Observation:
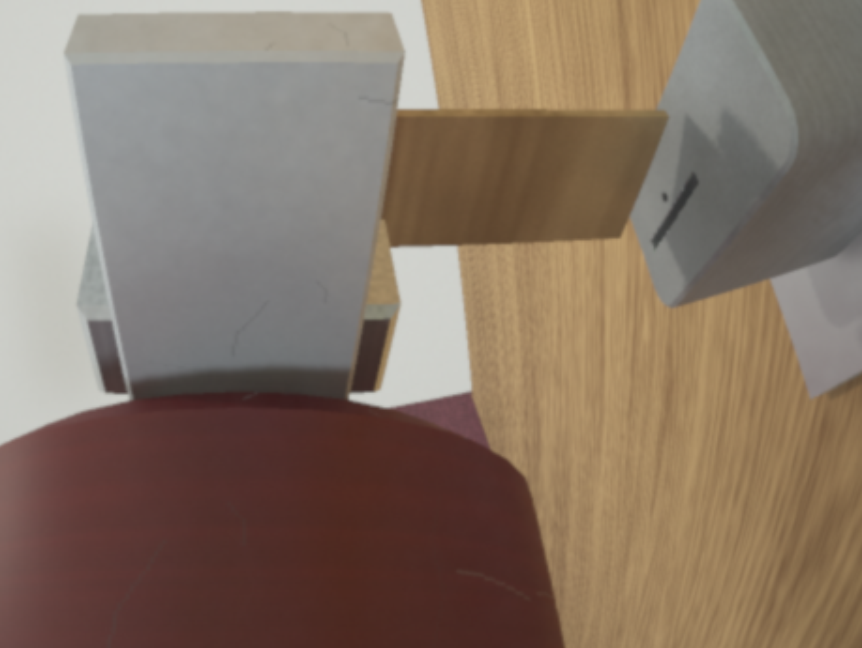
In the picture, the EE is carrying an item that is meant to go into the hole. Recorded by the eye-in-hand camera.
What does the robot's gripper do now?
Swing the item's back end 9 degrees down in the image and 8 degrees farther from the camera, pivoting on its tip. Turn it 19 degrees clockwise, as seen from its back end. Move the item 9 mm down in the image and 6 mm farther from the camera. Then guide it straight in.
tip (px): (643, 178)
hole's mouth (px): (672, 214)
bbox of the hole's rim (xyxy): [650, 171, 698, 250]
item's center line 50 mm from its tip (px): (403, 183)
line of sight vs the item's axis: 60 degrees
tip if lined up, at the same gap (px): (641, 222)
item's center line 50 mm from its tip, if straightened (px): (403, 230)
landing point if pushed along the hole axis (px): (674, 170)
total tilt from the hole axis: 12 degrees
